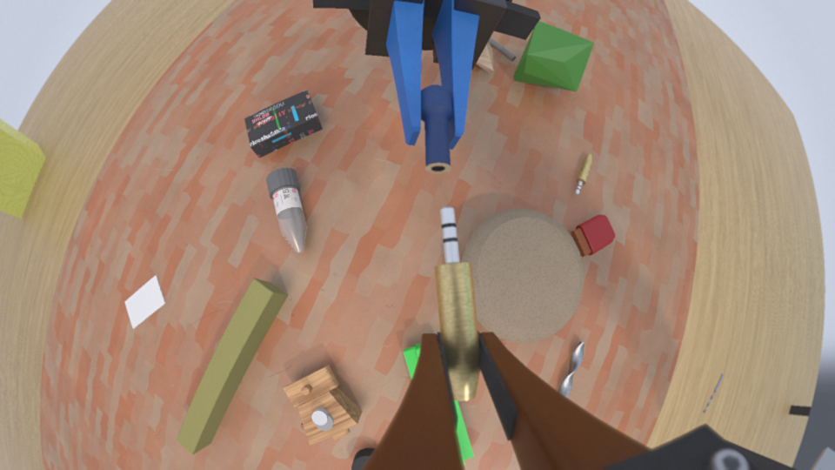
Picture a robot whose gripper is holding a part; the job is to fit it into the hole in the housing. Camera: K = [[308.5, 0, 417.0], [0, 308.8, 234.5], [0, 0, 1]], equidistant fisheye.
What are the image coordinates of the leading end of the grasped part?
(446, 207)
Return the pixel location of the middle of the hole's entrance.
(438, 168)
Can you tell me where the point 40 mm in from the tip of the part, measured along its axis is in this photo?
(462, 372)
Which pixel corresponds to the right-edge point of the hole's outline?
(445, 168)
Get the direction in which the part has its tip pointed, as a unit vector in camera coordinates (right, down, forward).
[-0.09, -0.98, 0.18]
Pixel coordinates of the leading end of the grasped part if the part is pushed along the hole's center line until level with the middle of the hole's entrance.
(444, 166)
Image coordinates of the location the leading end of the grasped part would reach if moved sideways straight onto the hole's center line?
(439, 208)
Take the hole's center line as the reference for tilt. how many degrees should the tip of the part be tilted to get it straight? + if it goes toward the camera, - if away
-2°
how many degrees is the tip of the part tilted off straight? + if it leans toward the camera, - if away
+2°
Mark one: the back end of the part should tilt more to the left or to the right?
left
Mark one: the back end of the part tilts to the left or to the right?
right
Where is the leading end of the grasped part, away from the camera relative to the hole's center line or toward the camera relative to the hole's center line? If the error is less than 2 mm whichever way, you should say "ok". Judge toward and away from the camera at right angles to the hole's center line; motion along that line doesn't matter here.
ok
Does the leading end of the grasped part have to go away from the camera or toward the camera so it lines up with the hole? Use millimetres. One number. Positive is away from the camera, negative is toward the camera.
0.8
